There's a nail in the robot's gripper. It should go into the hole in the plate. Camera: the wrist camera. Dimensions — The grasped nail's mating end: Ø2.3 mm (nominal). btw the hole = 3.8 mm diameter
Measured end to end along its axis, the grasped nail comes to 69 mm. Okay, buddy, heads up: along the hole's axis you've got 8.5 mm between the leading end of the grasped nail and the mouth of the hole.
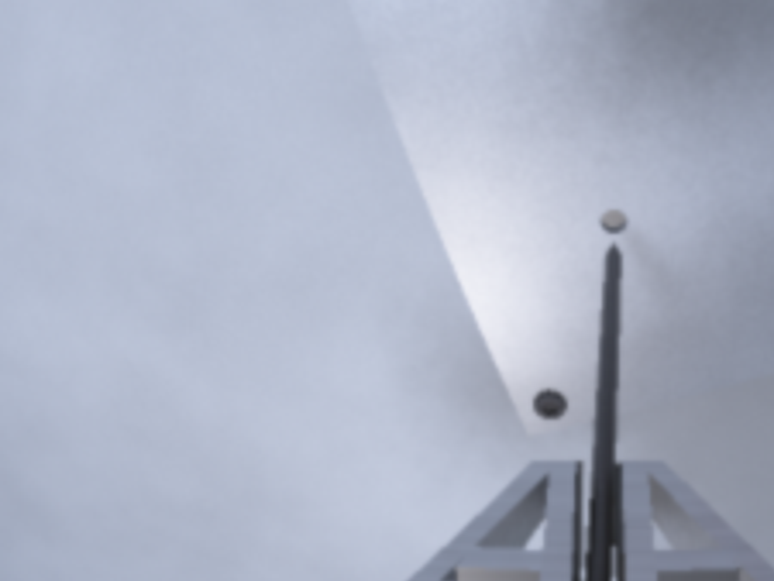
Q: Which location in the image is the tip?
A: x=614, y=243
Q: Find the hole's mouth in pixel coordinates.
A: x=613, y=221
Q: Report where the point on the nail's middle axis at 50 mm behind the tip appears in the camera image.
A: x=600, y=524
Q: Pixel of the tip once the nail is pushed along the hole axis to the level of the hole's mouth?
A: x=613, y=215
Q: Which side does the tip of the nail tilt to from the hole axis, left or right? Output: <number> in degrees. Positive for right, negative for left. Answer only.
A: +2
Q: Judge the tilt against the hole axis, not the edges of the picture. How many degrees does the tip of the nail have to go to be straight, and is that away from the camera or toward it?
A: 3°, away from the camera
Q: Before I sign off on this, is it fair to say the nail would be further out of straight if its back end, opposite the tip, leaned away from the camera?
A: Yes
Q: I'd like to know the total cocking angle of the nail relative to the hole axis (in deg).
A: 4 deg
